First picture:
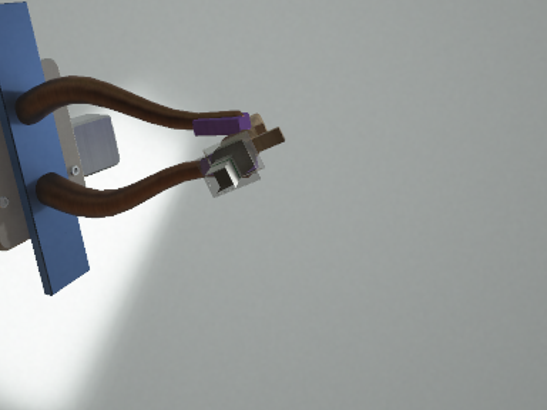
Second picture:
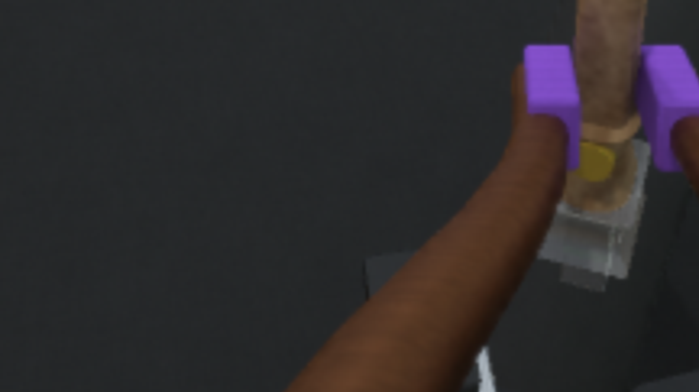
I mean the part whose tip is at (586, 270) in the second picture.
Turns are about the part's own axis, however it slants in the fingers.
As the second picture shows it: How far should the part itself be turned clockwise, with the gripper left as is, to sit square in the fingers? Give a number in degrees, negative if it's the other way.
-16
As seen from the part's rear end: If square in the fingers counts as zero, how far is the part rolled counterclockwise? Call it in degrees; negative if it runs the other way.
-16
